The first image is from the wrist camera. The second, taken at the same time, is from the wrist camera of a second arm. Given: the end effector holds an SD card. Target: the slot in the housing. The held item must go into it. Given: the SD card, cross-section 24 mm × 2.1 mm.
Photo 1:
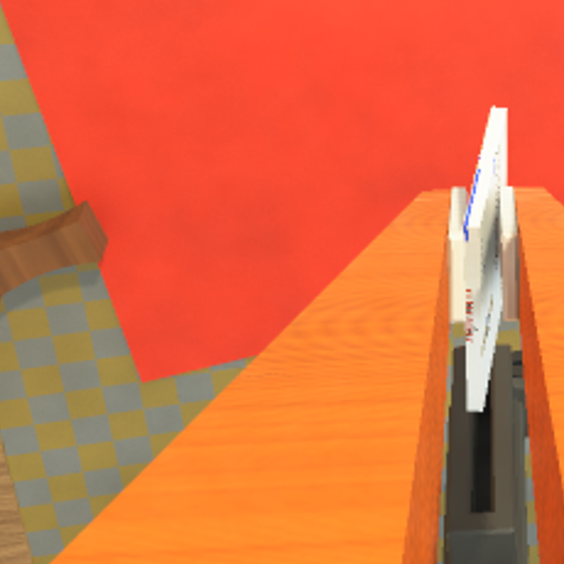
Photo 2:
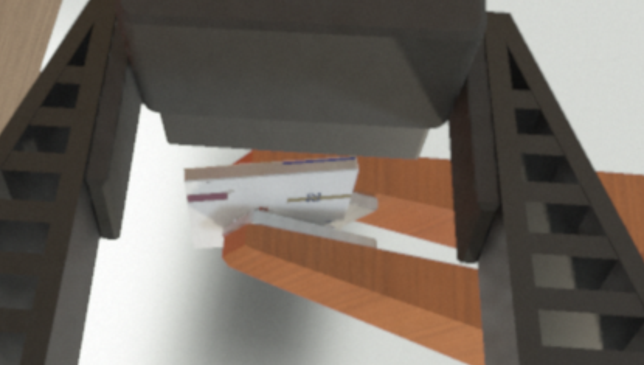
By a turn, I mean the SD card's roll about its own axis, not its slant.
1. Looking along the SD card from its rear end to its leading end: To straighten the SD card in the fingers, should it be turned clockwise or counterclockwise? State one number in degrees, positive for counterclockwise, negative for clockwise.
9

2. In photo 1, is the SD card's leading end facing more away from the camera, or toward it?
away

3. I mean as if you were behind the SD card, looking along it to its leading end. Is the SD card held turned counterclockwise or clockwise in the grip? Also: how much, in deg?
clockwise, 9°

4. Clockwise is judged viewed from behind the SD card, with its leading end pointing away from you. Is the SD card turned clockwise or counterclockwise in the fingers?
clockwise
